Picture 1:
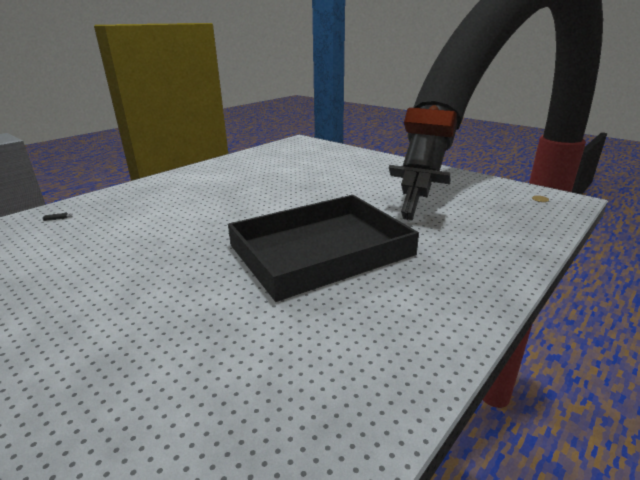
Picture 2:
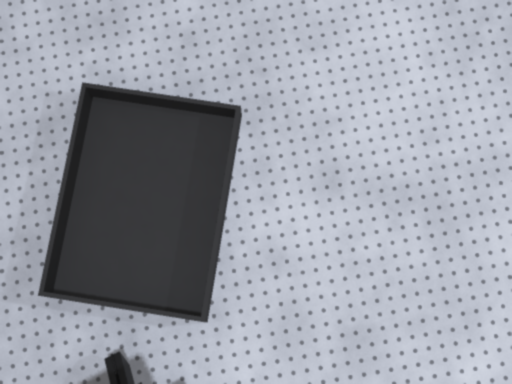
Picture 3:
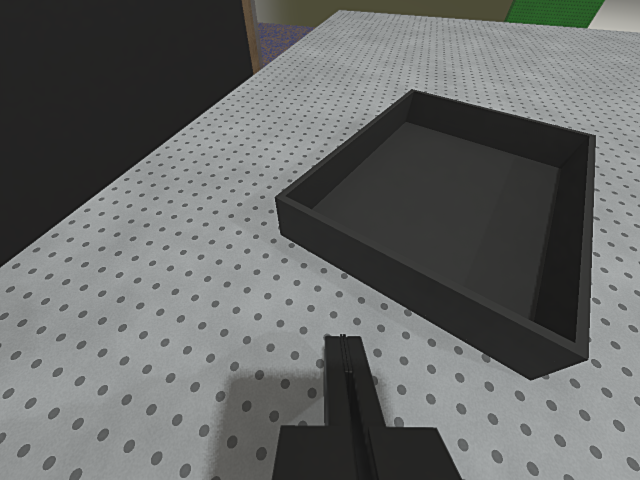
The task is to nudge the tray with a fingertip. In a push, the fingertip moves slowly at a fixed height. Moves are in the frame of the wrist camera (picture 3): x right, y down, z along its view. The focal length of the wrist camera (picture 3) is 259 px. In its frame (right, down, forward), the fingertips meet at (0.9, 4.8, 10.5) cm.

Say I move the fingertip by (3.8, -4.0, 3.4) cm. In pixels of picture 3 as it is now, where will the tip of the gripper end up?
(408, 254)

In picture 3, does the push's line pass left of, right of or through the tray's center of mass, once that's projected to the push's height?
Through it

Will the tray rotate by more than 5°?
No

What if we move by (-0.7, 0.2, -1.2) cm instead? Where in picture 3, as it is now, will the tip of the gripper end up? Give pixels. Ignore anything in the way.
(324, 380)

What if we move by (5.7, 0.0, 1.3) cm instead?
(464, 345)

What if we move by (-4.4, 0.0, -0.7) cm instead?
(227, 366)

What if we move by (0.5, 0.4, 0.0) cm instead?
(354, 368)

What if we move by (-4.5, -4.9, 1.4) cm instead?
(241, 237)
